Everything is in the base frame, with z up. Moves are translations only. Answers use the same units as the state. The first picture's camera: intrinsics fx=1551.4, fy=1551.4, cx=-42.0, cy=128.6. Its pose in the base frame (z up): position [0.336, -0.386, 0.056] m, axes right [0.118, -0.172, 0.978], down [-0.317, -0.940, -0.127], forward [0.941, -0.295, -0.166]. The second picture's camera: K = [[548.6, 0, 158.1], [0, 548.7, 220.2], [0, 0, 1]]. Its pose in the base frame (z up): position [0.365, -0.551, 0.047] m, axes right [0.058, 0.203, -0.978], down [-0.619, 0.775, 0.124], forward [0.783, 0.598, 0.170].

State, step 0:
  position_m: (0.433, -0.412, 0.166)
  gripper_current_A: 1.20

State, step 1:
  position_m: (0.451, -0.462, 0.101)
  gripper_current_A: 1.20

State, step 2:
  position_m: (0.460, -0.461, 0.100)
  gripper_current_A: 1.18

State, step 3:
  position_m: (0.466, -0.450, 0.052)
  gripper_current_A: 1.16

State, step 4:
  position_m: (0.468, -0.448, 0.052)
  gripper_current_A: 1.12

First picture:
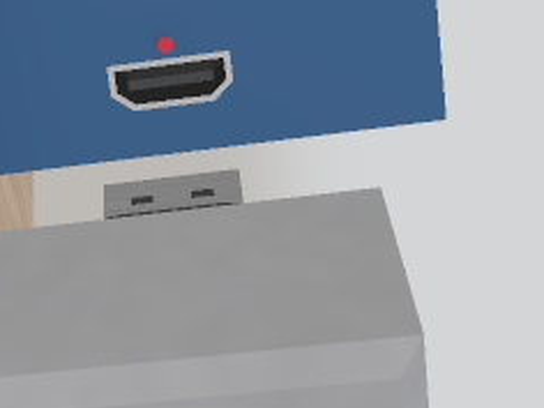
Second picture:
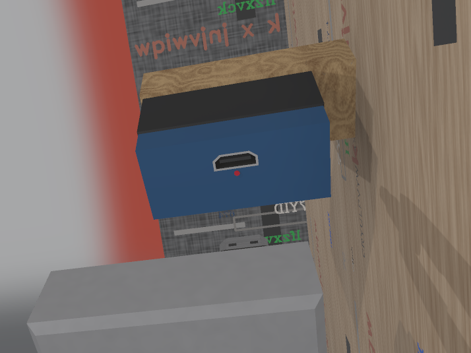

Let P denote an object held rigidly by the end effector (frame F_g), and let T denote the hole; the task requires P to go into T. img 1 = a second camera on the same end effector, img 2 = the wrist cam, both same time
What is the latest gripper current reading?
1.12 A

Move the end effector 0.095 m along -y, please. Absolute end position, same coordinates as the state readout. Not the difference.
(0.468, -0.543, 0.052)
